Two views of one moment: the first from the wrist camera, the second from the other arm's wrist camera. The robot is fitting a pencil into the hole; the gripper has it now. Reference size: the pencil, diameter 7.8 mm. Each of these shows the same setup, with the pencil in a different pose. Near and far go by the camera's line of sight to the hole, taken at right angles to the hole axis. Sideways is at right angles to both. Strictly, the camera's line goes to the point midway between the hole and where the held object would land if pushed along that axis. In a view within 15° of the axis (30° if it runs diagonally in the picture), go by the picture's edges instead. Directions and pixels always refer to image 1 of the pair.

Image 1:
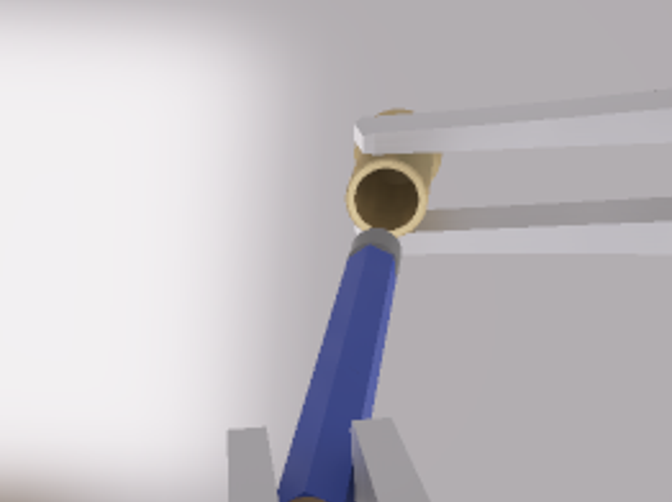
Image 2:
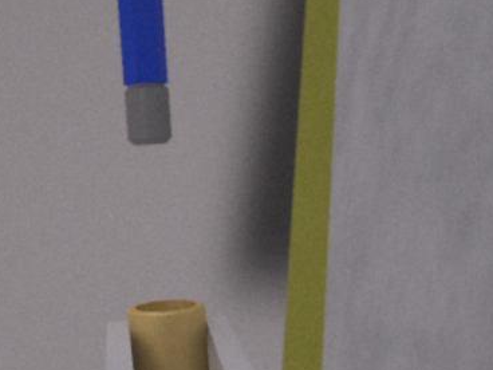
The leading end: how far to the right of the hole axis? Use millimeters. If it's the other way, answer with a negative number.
0.3
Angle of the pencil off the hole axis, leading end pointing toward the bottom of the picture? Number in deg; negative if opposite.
0
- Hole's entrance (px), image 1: (386, 199)
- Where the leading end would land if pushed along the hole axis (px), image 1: (387, 204)
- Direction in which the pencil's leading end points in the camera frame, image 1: [0.13, -0.32, 0.94]

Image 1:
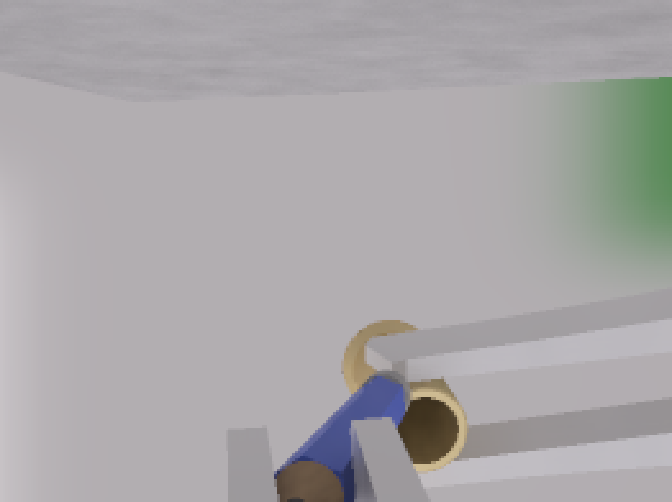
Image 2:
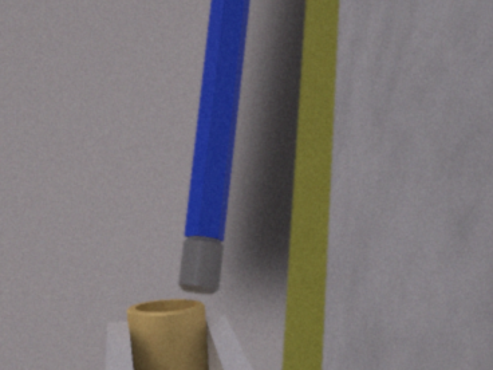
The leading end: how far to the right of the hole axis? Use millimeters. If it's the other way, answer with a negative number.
-2.5
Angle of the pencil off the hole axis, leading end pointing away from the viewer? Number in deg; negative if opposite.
16
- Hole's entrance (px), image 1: (423, 430)
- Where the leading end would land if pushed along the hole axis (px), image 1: (386, 392)
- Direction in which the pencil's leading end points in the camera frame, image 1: [0.15, -0.04, 0.99]
